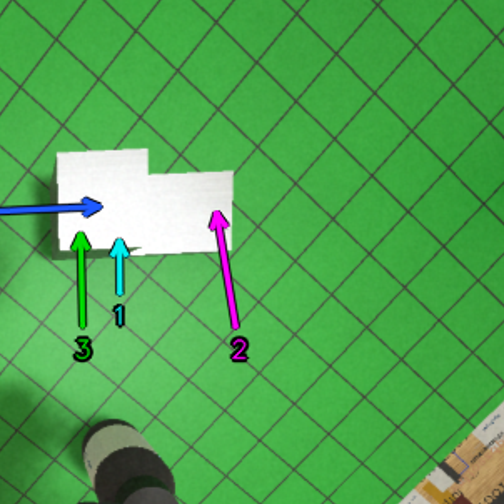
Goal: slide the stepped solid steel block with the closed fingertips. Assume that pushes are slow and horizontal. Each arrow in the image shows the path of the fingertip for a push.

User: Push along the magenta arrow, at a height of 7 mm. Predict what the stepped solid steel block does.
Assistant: It slides, and turns counterclockwise by about 20° (seen from above).
